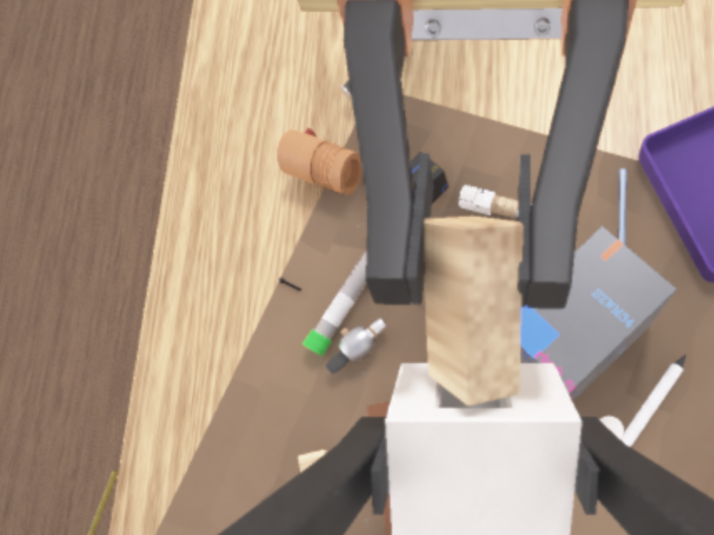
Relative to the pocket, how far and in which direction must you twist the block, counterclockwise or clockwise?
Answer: Twist it 27° clockwise.
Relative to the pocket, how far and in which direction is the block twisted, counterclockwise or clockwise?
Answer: It's twisted 27° counterclockwise.
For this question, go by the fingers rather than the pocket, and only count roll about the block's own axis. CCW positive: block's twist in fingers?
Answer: +31°
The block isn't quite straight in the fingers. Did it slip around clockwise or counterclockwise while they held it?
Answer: It slipped around counterclockwise, 31 degrees.
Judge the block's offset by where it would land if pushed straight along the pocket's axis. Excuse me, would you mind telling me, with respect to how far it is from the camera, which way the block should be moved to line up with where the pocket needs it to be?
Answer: Farther from the camera
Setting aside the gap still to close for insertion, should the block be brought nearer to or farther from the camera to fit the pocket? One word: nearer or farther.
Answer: farther
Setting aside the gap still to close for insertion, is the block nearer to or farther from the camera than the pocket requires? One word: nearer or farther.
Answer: nearer
